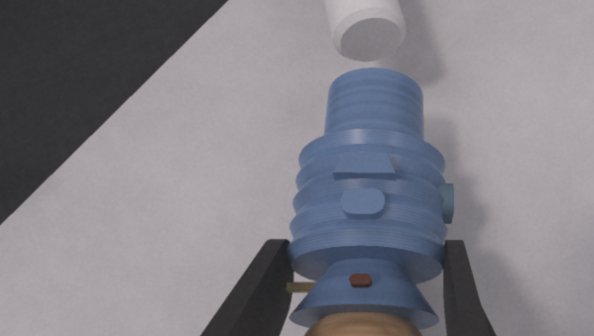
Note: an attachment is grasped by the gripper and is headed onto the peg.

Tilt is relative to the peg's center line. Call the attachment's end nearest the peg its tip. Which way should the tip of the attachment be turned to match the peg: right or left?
Left

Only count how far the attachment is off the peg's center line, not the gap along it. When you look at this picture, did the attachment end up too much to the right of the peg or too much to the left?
left

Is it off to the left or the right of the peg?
left

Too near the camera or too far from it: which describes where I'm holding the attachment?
Too far from it.
